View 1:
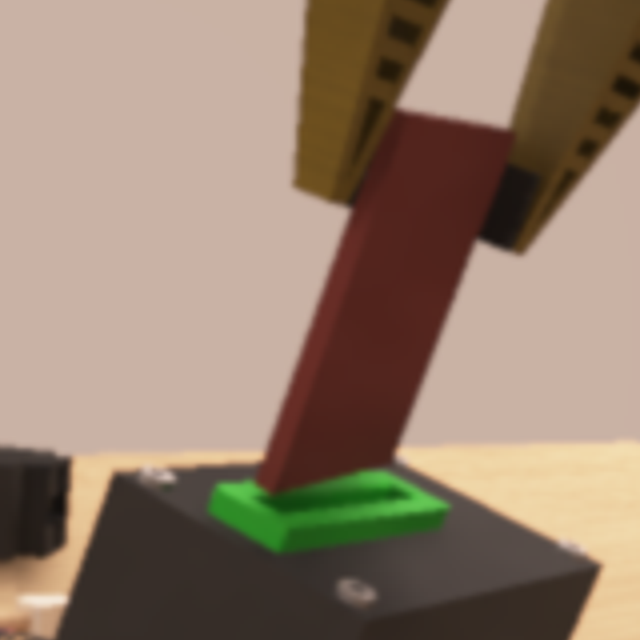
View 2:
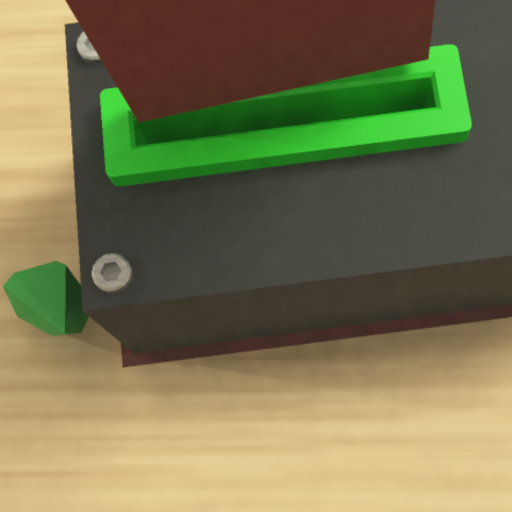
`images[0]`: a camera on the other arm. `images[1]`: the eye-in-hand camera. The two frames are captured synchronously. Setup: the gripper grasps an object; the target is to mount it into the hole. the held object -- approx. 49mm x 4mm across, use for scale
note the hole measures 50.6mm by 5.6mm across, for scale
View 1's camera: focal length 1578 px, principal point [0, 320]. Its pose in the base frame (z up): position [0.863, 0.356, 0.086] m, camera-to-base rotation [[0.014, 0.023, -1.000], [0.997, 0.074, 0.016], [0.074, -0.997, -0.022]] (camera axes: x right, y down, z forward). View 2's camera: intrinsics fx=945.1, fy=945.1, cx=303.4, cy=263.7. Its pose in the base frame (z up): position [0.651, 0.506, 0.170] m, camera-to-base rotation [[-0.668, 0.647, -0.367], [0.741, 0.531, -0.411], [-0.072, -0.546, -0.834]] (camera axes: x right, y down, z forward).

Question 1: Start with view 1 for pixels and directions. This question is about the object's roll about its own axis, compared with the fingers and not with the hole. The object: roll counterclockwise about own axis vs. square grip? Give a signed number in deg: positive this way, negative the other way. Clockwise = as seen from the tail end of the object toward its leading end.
+11

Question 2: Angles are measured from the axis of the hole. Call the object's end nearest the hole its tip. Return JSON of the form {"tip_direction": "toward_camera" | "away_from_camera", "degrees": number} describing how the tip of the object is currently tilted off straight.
{"tip_direction": "away_from_camera", "degrees": 2}

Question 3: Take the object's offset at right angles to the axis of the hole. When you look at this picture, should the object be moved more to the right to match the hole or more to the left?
right

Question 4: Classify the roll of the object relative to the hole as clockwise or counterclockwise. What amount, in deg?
Counterclockwise, 4°

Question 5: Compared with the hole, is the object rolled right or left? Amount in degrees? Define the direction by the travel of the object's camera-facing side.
Right, 4°

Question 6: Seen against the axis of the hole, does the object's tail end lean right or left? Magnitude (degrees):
Left, 1°

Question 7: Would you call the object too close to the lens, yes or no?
No

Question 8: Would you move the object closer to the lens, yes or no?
Yes
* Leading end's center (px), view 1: [326, 475]
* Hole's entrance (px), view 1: [340, 496]
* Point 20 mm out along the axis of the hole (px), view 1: [379, 396]
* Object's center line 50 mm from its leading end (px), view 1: [421, 217]
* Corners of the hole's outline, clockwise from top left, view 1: [253, 497], [392, 483], [416, 496], [280, 512]
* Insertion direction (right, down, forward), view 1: [-0.30, 0.93, 0.22]
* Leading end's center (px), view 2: [281, 81]
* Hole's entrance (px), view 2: [283, 109]
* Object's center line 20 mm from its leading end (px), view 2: [267, 19]
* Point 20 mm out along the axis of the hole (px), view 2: [276, 52]
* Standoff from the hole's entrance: 2.4 mm
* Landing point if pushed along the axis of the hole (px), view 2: [281, 87]
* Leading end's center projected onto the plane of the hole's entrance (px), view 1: [322, 487]
